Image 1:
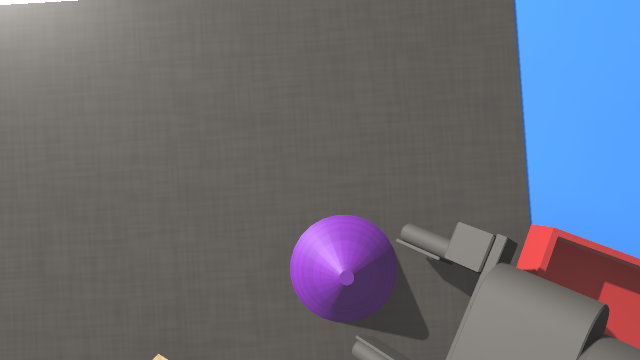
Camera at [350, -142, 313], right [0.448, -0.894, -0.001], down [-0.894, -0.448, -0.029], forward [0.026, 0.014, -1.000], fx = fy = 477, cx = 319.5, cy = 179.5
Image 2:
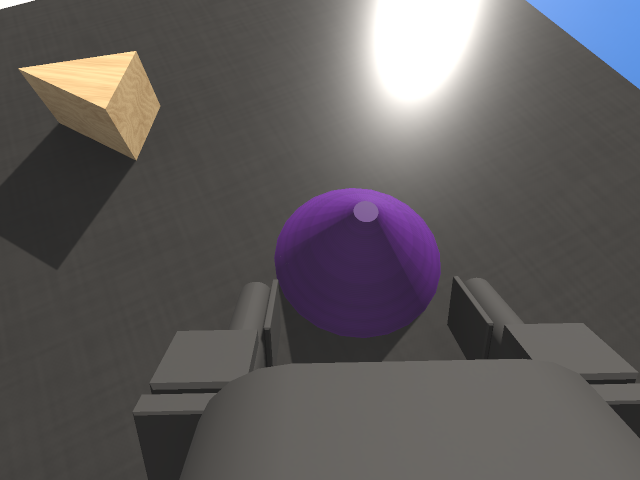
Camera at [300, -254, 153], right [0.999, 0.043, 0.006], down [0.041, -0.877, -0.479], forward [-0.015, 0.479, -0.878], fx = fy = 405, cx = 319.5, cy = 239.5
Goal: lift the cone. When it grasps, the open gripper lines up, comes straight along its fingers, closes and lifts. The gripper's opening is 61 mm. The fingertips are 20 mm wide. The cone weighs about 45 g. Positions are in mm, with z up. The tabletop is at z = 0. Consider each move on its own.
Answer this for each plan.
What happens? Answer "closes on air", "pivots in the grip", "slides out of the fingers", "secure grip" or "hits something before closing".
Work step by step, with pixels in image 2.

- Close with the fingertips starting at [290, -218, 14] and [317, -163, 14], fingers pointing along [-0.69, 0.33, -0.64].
Open fingertips: [293, 339] and [368, 208]
Their height above the table: 14 mm
Way in: a finger hits the cone at [409, 222].
Answer: hits something before closing

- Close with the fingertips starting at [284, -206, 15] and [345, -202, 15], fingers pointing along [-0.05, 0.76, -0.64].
Open fingertips: [279, 304] and [449, 300]
Their height above the table: 15 mm
Way in: clear.
Between the pads: nothing. They close 3 mm short of it.
Answer: closes on air
